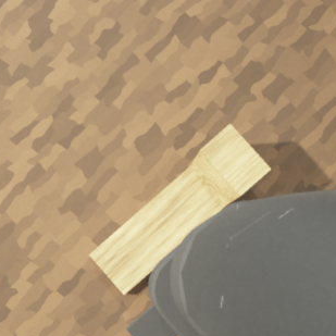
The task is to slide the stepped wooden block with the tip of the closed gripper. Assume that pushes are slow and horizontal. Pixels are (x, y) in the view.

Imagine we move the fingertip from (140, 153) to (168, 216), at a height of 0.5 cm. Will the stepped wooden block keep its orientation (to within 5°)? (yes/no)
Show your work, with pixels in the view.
In the view, it goes mostly down.
The center of mass is at (196, 196). Projected to the push's height, it's at (193, 199).
The push's line passes left of the center of mass.
Pushing down, left of the center of mass, turns it counterclockwise.
Answer: no
